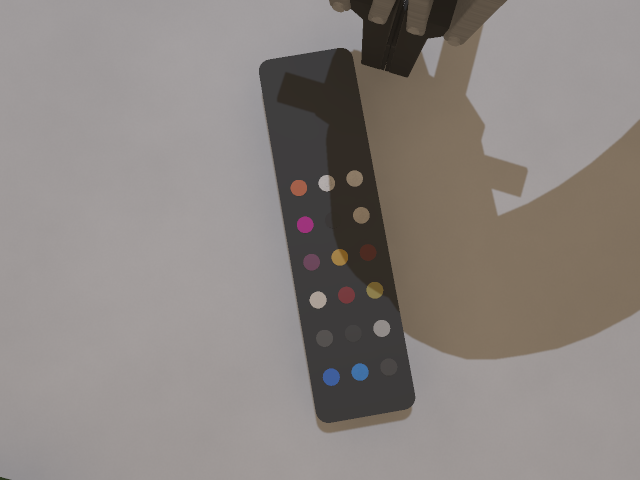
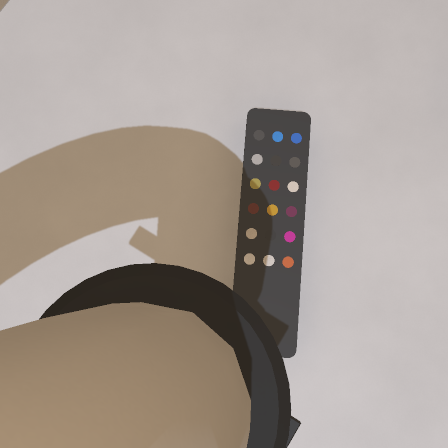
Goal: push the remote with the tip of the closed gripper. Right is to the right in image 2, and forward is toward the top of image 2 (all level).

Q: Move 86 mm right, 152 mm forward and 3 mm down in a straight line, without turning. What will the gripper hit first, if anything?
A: The remote
